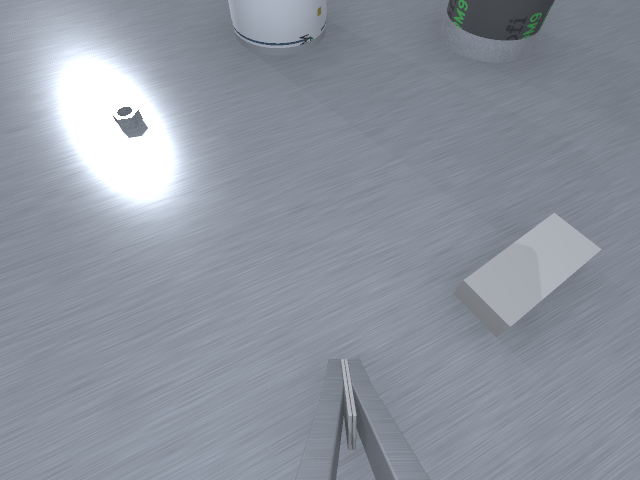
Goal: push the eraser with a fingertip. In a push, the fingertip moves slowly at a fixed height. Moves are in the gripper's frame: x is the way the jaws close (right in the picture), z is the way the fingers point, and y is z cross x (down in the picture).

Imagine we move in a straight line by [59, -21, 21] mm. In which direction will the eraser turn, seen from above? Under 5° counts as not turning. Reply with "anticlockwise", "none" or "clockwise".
none
